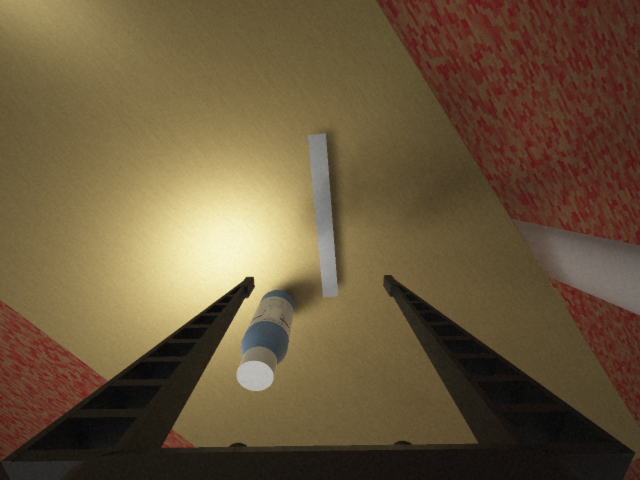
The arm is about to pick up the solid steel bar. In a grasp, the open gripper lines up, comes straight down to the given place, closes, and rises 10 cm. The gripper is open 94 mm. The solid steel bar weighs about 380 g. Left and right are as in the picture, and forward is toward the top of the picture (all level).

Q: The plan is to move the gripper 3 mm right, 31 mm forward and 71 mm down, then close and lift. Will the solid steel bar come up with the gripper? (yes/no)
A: yes

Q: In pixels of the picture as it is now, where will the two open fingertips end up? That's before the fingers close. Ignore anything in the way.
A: (274, 222) and (369, 221)

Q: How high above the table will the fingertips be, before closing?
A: 16 mm
